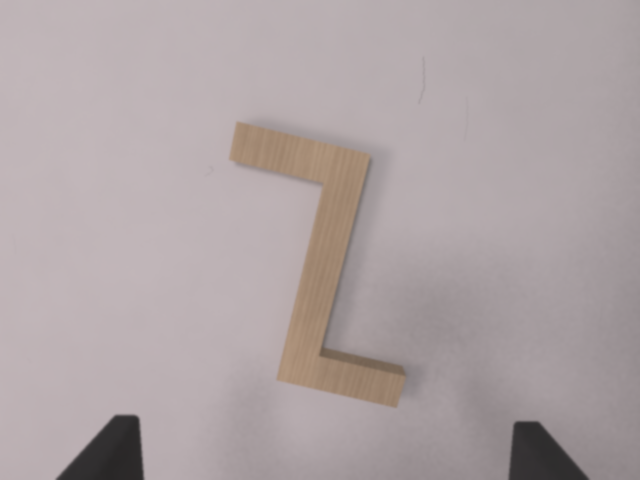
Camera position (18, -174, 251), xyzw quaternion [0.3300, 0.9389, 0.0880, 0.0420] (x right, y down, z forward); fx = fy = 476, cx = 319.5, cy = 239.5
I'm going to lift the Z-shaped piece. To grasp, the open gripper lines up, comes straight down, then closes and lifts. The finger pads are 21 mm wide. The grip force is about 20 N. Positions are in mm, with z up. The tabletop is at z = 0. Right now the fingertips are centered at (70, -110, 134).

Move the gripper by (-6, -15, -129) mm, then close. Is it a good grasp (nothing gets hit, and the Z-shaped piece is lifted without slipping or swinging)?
Yes

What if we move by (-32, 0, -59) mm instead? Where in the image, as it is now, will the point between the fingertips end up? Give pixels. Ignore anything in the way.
(390, 311)

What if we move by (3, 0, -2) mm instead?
(318, 454)

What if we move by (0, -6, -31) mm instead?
(315, 383)
